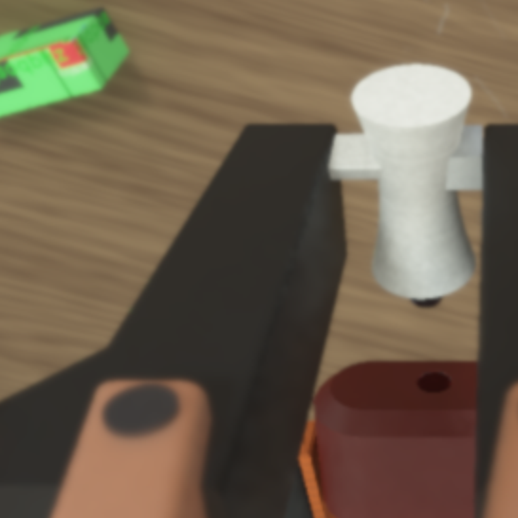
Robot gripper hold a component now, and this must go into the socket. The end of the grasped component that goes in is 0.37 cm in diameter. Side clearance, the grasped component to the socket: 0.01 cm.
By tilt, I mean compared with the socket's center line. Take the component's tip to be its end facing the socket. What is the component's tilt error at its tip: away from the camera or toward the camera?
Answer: The tip is off by 9° away from the camera.
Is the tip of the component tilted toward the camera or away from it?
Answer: away
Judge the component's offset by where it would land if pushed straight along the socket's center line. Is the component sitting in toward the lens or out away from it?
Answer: out
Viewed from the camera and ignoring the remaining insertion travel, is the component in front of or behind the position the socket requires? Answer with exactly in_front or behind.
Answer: behind
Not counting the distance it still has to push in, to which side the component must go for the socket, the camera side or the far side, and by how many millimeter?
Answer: To the camera side, 1 mm.
